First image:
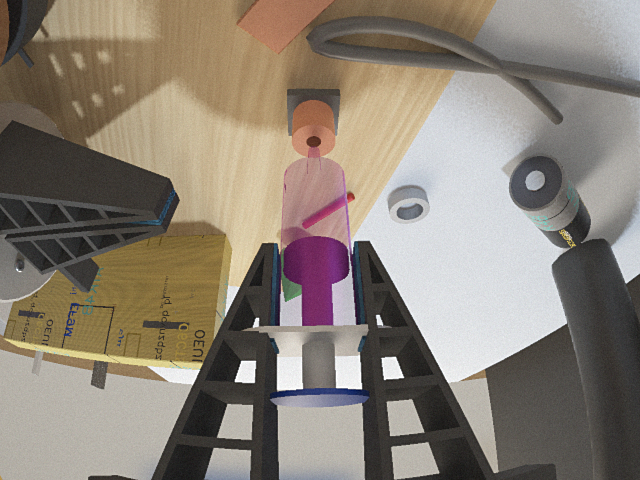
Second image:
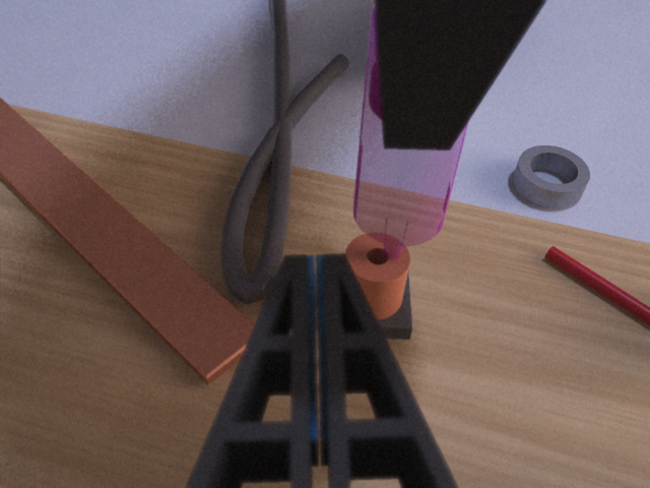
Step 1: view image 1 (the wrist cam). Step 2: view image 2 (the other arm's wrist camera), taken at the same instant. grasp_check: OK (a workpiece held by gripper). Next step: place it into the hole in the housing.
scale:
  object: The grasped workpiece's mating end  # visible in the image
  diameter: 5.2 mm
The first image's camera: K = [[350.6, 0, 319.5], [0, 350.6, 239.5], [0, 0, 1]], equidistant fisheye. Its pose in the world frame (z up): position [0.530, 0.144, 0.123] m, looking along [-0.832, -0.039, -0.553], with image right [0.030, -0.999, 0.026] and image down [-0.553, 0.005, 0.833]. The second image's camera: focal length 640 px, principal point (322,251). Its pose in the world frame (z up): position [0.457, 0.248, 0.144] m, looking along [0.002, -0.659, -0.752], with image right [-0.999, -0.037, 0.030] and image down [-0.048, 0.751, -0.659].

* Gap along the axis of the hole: 1.1 mm

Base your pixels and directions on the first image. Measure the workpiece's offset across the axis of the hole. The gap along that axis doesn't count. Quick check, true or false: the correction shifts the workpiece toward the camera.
True
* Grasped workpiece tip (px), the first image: (313,150)
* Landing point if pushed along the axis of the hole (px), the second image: (391,256)
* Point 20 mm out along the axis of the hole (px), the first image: (314,180)

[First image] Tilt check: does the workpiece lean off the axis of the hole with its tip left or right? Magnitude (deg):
0 degrees
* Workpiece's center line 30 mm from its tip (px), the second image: (406,163)
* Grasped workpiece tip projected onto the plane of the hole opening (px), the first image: (313,148)
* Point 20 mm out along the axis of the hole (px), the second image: (385,199)
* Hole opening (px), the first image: (313,141)
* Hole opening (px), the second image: (377,256)
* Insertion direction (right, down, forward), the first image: [-0.03, -0.83, 0.55]
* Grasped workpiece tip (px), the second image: (391,253)
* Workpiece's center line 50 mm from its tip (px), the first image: (316,266)
